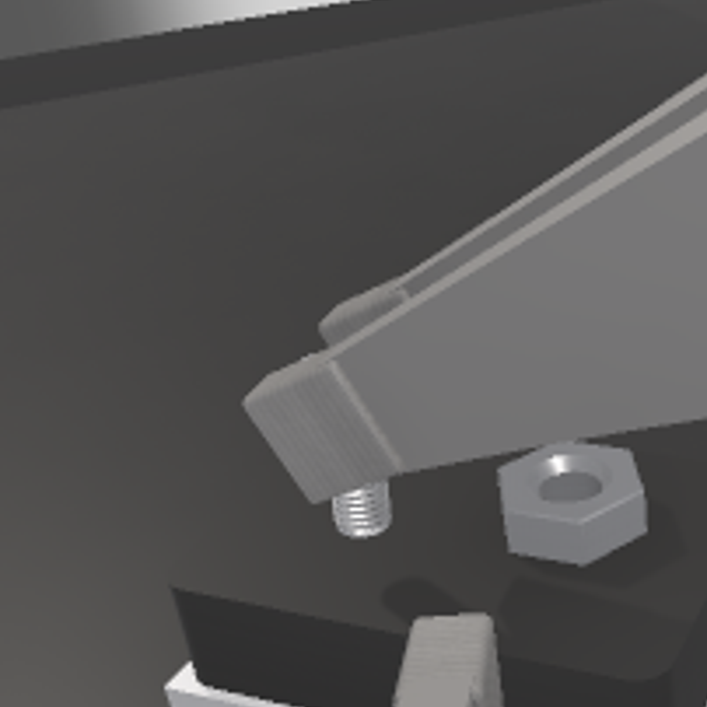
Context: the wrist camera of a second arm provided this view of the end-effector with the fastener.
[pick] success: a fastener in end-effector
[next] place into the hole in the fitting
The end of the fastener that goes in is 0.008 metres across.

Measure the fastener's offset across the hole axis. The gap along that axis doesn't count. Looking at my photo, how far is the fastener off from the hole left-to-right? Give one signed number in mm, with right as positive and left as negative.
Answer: -30 mm
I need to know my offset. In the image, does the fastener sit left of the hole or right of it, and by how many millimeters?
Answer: Left of it, 30 mm
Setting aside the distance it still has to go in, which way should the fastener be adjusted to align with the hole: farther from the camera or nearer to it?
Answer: Farther
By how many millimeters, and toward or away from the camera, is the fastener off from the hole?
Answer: 4 mm toward the camera.
